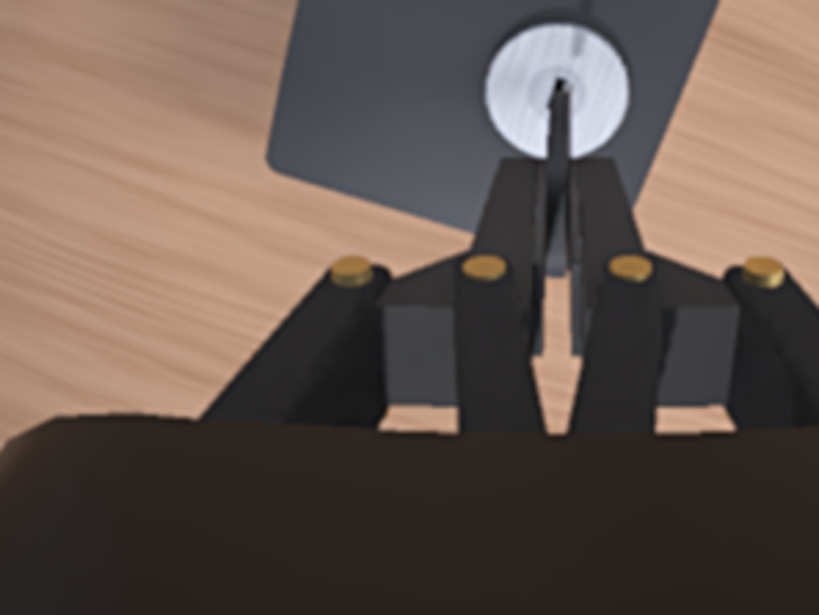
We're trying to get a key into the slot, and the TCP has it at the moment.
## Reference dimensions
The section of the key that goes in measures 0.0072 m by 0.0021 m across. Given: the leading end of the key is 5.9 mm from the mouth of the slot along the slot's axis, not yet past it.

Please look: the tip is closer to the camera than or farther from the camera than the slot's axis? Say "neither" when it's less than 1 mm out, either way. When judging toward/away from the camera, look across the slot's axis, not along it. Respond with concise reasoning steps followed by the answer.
Tip at (569, 90), slot at (556, 94)
Gap along the axis ≈ 5.9 mm
Pushed straight in, it lands at (569, 81)
Its miss has a component of 12.3 px closer to the camera
Scale that way ≈ 4.27 px/mm
Offset = 12.3 / 4.27 = 2.9 mm
So: Closer
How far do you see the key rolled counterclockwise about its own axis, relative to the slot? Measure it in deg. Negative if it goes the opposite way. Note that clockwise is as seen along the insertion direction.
19
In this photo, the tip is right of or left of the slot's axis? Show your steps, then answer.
Tip at (569, 90), slot at (556, 94)
Gap along the axis ≈ 5.9 mm
Pushed straight in, it lands at (569, 81)
Its miss has a component of 11.9 px right
Scale that way ≈ 4.51 px/mm
Offset = 11.9 / 4.51 = 2.6 mm
So: Right
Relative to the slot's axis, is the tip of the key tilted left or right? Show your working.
Tip at (569, 90)
50 mm back along its center line: (558, 196)
If it were straight, that would be at (570, 189)
The difference has a component of 11.6 px left
At about 6.29 px/mm, that's 11.6 / 6.29 = 1.8 mm
Its rear end leans asin(1.8 / 50) = 2° that way, so its tip points right
So: Right
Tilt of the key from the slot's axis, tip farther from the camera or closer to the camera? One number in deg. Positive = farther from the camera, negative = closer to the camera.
-2
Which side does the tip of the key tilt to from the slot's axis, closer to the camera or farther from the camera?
Closer
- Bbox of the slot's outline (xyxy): [545, 76, 568, 111]
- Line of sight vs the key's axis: 20°
